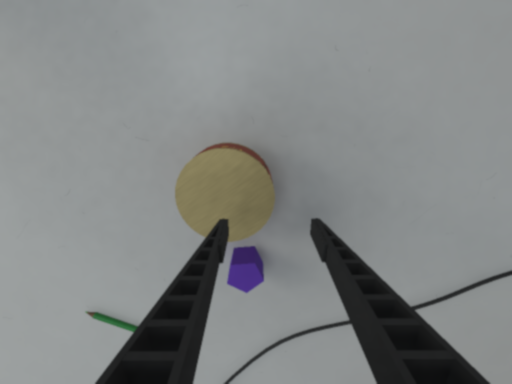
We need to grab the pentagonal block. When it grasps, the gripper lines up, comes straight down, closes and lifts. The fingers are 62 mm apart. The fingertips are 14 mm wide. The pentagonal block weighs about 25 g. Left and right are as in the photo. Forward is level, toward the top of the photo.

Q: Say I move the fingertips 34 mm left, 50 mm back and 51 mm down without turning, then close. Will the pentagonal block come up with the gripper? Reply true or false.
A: false
